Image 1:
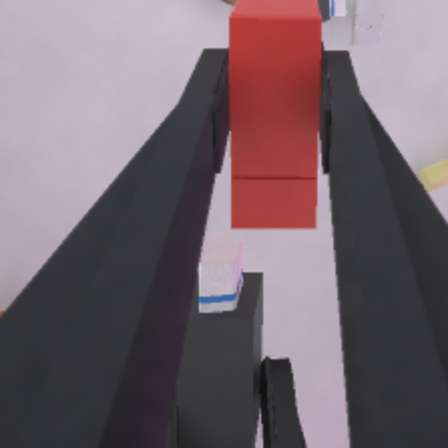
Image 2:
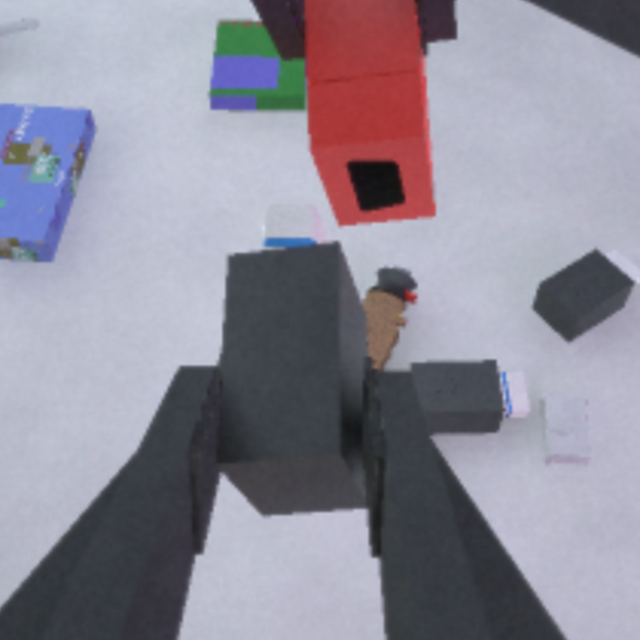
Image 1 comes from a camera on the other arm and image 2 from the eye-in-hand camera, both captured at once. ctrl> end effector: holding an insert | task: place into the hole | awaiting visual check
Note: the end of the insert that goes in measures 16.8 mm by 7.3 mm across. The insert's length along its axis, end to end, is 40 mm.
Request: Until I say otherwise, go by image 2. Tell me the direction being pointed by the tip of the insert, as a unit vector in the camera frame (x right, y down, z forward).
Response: [-0.01, -0.88, 0.47]
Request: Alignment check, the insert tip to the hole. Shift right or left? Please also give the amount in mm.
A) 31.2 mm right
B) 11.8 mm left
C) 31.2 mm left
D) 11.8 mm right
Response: D
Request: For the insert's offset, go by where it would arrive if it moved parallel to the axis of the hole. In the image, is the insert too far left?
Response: Yes
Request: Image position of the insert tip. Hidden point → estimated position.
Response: (302, 233)
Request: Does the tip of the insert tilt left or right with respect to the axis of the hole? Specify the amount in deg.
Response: Right, 1°
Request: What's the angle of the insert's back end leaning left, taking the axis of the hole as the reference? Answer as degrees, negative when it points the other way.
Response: 1
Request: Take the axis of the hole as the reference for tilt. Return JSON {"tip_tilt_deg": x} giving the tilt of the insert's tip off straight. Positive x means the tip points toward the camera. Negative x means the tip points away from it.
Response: {"tip_tilt_deg": -11}
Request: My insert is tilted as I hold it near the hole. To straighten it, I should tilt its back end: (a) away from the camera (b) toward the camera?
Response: a
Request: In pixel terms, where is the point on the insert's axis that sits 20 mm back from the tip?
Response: (300, 350)
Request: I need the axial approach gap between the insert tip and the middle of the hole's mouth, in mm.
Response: 9.7 mm
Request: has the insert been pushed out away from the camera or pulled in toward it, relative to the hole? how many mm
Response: pulled in toward the camera, 4.0 mm
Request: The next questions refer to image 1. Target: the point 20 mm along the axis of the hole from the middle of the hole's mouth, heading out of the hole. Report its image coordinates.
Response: (275, 274)
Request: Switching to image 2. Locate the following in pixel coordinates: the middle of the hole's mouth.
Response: (377, 185)
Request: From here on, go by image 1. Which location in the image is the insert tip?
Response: (223, 249)
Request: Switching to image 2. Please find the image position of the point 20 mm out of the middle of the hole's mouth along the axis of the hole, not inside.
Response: (383, 304)
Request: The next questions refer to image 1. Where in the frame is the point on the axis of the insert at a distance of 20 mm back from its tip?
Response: (222, 339)
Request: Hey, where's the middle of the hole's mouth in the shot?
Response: (275, 195)
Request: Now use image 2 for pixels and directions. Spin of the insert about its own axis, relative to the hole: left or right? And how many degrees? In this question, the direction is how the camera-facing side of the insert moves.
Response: Left, 2°
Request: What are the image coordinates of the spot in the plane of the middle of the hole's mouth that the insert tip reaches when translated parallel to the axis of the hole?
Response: (301, 175)
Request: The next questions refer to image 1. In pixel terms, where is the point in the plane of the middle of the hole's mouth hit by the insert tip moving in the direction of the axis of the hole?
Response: (222, 208)
